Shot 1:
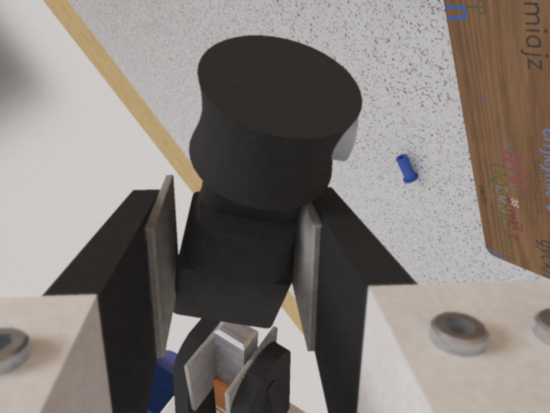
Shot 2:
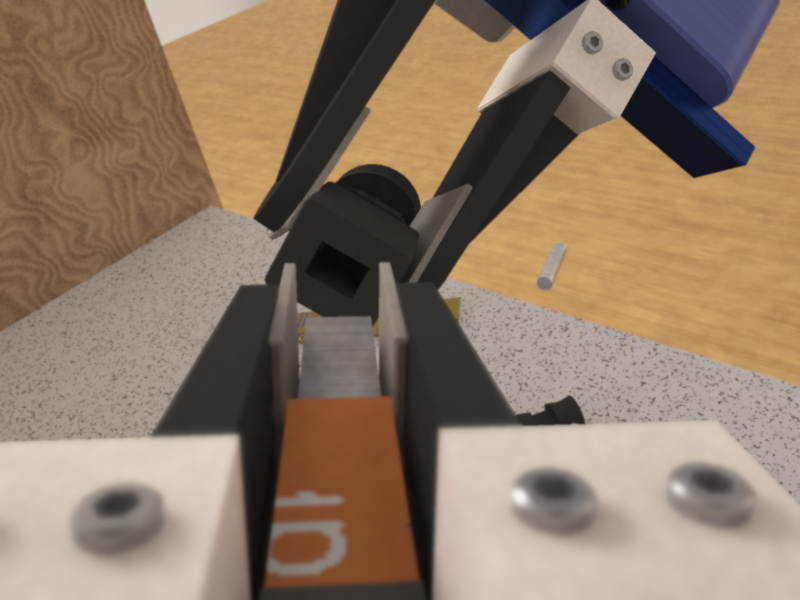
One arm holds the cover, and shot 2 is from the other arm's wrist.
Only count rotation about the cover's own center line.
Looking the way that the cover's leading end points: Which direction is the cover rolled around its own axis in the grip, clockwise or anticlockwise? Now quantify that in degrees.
8° clockwise
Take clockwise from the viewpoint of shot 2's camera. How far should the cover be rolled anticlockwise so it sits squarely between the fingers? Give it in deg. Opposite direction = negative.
-8
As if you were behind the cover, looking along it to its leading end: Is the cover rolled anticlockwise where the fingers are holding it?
No
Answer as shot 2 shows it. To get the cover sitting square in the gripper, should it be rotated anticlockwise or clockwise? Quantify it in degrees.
8° clockwise
